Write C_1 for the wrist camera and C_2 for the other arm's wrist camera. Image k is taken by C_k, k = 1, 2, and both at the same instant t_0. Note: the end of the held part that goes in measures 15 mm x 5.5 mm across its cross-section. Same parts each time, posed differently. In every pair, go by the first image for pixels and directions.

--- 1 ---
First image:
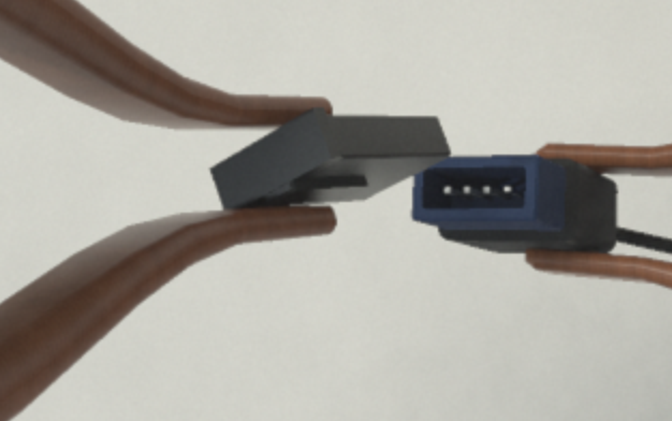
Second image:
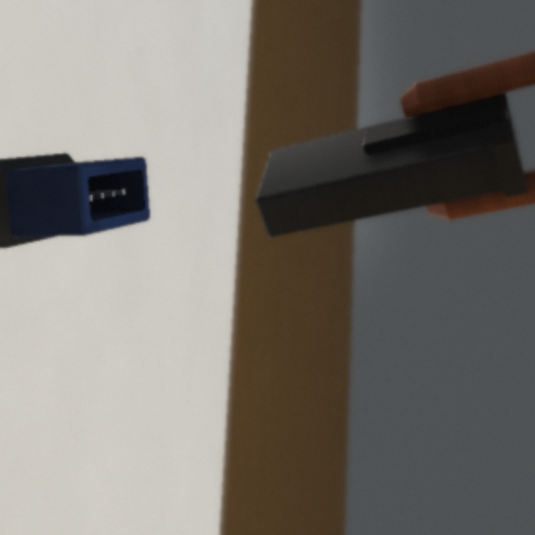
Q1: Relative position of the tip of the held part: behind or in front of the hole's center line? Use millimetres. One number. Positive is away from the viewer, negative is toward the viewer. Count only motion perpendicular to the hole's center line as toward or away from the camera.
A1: 2.1

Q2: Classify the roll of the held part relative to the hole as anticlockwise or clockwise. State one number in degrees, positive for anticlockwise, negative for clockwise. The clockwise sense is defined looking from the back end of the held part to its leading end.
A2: 22

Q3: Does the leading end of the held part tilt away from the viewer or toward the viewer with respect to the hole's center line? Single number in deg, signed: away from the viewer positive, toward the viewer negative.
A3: -4

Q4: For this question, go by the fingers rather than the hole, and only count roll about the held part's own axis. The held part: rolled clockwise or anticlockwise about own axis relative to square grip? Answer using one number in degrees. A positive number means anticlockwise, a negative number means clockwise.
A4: 22

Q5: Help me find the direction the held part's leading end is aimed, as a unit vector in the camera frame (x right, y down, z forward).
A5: [0.63, -0.03, 0.77]

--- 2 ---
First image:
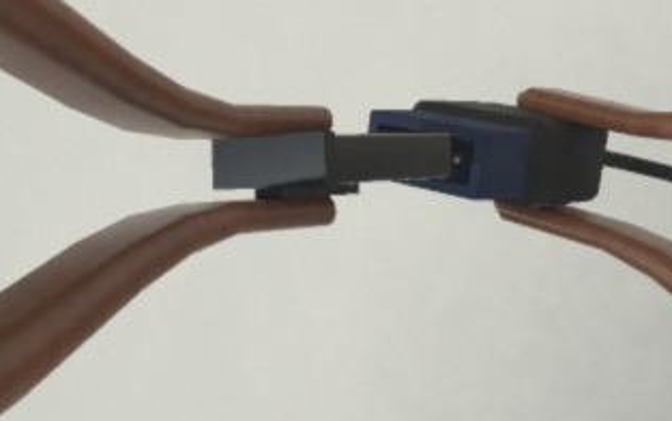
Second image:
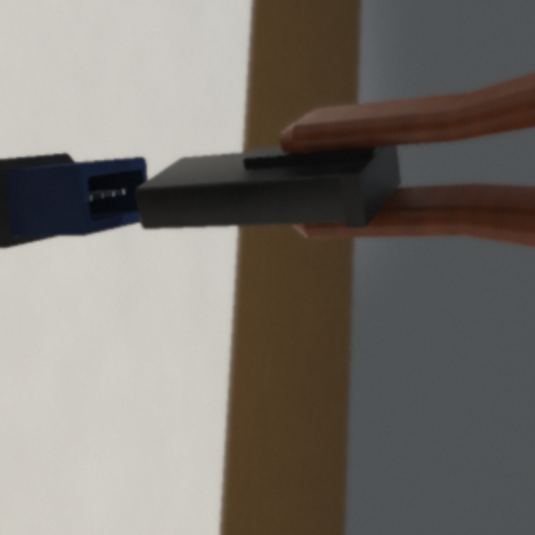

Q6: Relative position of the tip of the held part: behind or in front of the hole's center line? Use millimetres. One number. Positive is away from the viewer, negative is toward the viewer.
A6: -1.6

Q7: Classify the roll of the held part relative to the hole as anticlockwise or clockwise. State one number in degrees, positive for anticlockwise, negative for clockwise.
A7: 12

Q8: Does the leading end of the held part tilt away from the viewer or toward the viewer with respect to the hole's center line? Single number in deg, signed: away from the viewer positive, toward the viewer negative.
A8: -1

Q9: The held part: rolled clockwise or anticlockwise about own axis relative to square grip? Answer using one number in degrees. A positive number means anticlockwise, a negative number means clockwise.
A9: 0

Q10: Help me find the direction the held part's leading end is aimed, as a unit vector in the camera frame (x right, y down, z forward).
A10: [0.65, -0.03, 0.76]

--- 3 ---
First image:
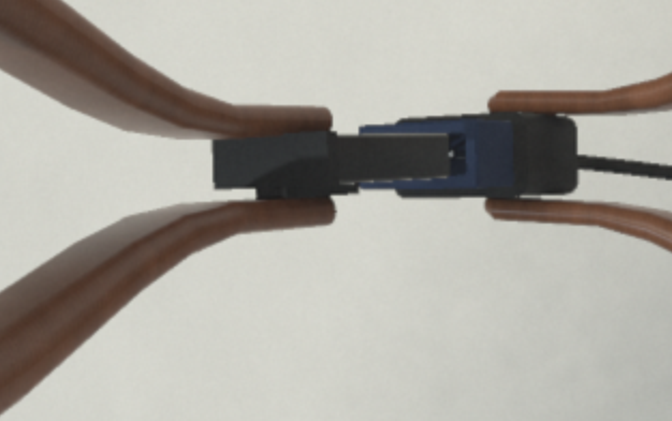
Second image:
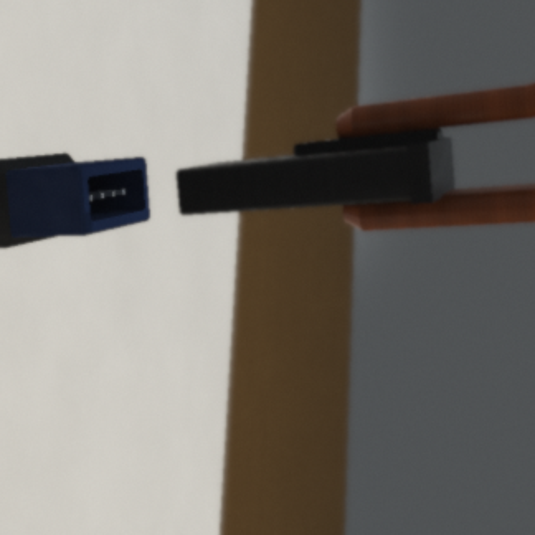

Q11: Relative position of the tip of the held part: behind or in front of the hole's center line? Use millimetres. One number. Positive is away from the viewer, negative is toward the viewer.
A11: -5.1

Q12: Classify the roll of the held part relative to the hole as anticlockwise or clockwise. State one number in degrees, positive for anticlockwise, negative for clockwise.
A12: 0

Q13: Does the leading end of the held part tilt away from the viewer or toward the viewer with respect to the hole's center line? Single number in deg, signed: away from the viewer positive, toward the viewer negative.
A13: -5

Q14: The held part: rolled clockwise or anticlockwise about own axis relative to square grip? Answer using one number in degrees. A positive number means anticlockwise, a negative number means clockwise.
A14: 0

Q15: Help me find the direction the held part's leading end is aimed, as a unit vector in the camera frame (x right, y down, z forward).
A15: [0.63, -0.03, 0.77]

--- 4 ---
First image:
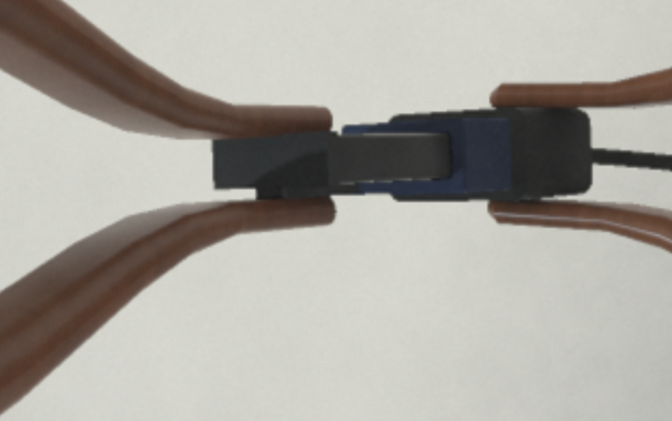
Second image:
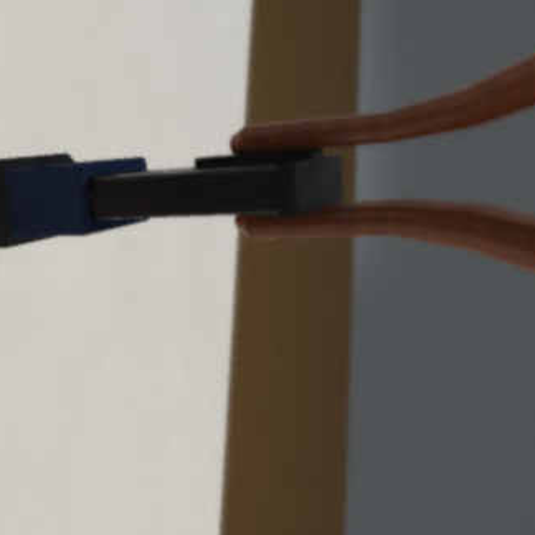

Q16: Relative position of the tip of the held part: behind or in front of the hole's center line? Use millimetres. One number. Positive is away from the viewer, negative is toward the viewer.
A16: 0.0

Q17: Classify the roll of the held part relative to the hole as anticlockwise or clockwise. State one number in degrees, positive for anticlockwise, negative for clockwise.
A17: 0

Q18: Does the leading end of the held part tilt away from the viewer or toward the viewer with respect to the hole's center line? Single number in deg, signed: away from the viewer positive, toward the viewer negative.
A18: 0

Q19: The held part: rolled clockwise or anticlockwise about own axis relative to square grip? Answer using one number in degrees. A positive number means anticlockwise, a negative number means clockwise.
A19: 0

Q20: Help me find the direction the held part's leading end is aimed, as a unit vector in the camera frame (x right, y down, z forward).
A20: [0.63, -0.03, 0.77]

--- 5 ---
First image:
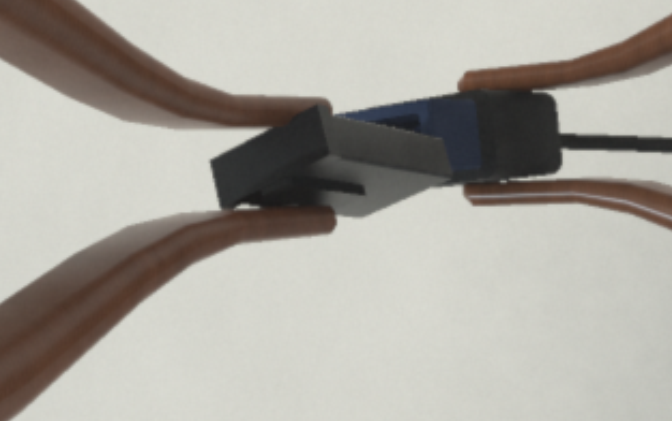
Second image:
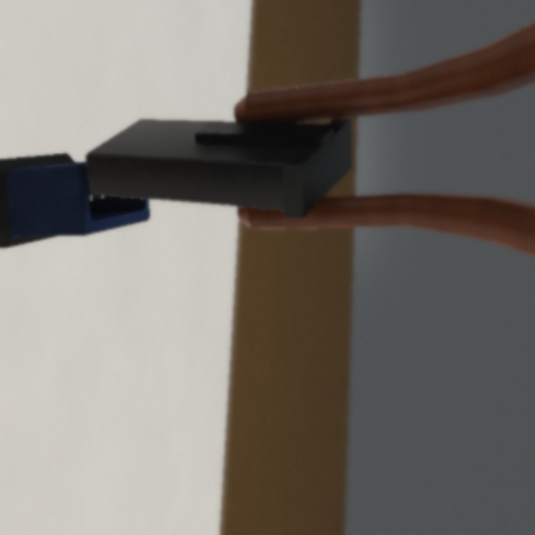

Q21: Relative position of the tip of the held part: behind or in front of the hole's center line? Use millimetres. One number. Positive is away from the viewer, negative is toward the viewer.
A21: -6.4

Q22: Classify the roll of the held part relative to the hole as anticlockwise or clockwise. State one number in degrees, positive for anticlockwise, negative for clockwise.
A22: 15

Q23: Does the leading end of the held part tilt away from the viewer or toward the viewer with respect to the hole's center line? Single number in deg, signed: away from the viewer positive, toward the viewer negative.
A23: -1

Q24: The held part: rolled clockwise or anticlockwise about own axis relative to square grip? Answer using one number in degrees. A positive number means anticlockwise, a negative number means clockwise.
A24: 20

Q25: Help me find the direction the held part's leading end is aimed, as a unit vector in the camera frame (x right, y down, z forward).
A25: [0.64, 0.09, 0.76]

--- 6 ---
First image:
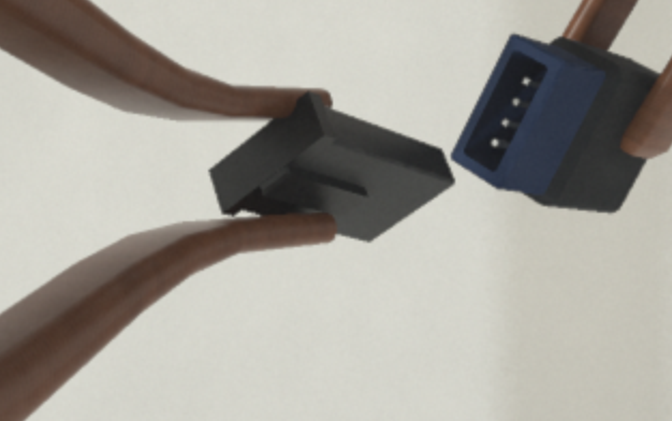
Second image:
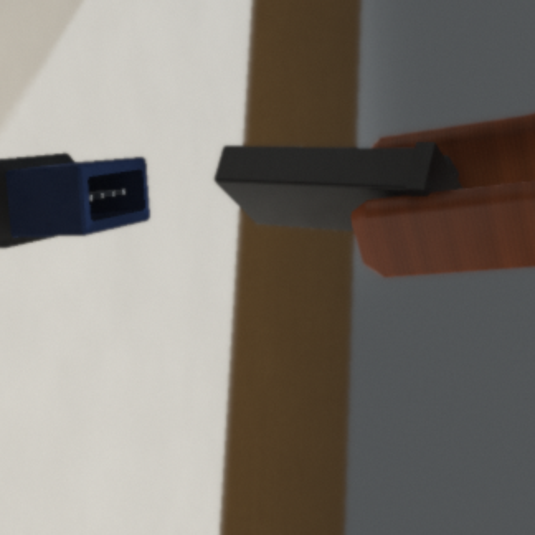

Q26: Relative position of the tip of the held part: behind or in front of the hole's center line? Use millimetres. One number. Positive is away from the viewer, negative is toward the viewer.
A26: 5.4

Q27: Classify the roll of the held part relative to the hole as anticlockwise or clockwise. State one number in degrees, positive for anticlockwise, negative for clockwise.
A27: -30

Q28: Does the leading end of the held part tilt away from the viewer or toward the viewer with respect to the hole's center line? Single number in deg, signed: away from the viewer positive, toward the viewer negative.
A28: -3

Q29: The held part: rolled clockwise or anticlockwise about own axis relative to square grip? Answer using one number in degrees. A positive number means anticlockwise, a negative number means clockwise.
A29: 31

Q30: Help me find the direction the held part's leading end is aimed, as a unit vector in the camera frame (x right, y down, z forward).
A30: [0.67, 0.19, 0.72]
